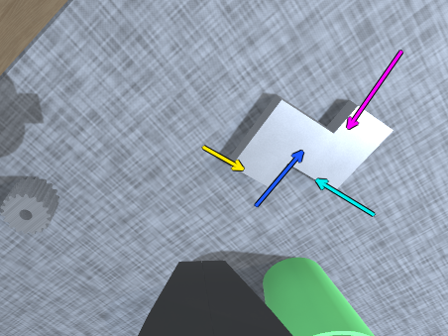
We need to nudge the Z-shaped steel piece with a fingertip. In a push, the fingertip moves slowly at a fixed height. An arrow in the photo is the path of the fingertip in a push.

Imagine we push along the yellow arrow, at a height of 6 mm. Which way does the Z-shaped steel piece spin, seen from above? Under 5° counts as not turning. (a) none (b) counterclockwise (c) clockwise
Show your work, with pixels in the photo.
The push goes from (203, 147) to (242, 168).
In the photo, it goes mostly right.
The center of mass is at (307, 145).
The push's line passes below the center of mass.
Pushing right, below the center of mass, turns it counterclockwise.
Answer: b
